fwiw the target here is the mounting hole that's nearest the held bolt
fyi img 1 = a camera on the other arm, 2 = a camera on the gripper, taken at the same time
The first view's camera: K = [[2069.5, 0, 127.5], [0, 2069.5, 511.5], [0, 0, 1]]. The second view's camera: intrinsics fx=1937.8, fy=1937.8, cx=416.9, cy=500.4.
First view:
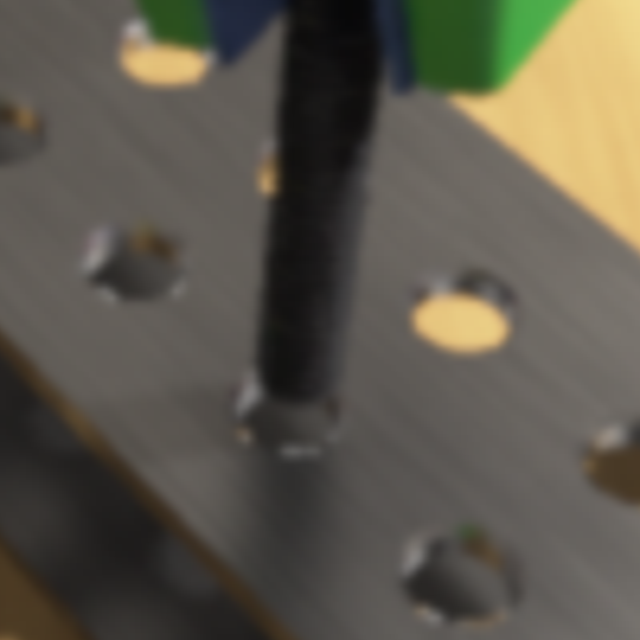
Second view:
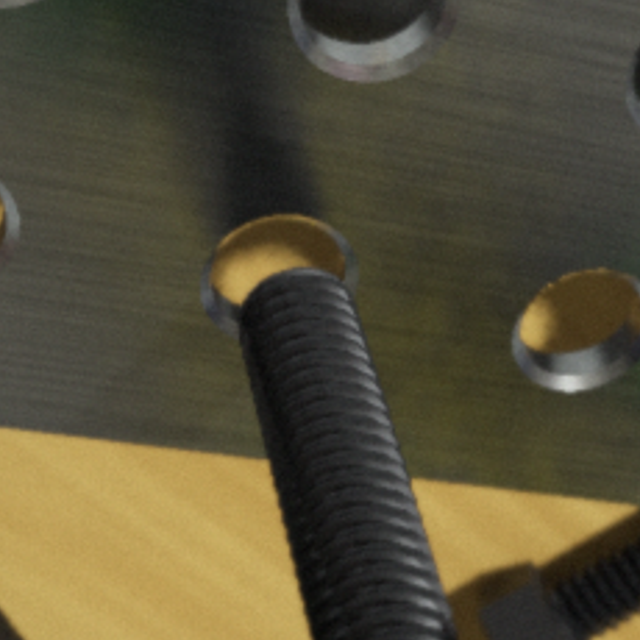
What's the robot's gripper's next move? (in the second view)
It's lined up and straight, so guide it straight in.
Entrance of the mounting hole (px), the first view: (288, 407)
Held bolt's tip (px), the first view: (298, 376)
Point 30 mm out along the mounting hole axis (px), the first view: (314, 151)
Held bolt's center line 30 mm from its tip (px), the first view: (327, 110)
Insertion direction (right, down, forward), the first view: [-0.01, 0.62, 0.79]
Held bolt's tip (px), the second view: (295, 313)
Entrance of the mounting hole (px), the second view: (280, 282)
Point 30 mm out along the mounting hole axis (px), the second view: (362, 596)
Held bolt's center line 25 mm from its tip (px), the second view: (367, 578)
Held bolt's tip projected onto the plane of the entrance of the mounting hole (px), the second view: (285, 277)
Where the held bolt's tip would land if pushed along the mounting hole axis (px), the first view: (294, 406)

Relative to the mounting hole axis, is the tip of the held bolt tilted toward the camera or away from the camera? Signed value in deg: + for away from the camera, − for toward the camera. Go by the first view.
0
